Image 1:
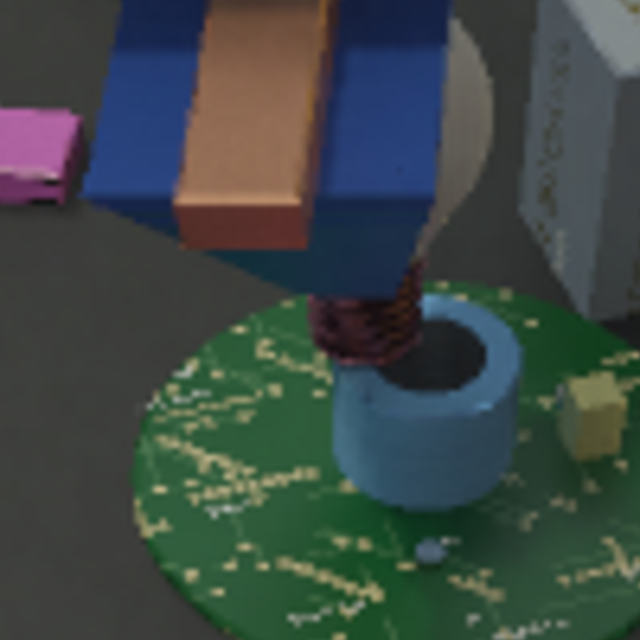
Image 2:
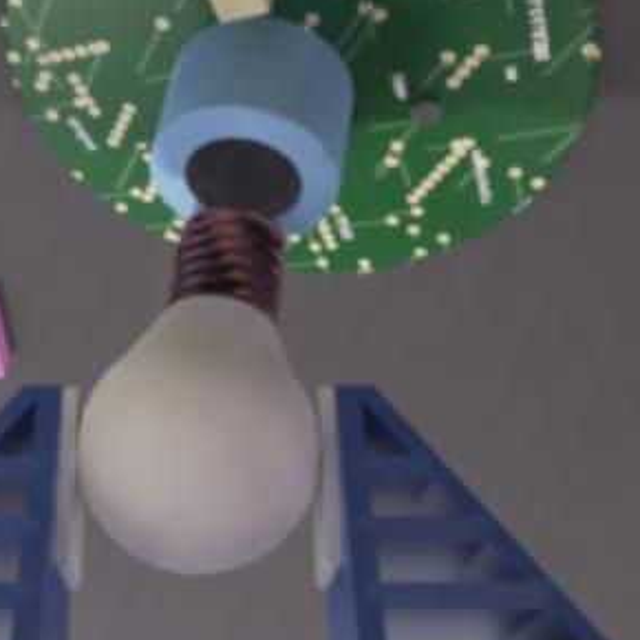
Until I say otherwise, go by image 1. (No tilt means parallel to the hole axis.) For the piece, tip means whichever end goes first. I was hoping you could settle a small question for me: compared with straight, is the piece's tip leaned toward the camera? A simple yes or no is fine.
No
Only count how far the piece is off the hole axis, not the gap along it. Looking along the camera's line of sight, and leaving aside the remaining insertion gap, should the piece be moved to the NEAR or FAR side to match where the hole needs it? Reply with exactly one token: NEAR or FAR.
NEAR
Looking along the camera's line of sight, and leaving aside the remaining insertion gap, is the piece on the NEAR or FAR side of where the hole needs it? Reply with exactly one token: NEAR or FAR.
FAR
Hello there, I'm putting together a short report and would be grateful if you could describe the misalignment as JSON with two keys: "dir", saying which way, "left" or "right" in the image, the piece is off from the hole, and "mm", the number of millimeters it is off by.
{"dir": "left", "mm": 7.9}
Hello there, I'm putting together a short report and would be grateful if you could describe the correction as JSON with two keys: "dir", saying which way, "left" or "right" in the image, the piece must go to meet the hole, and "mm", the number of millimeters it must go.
{"dir": "right", "mm": 7.9}
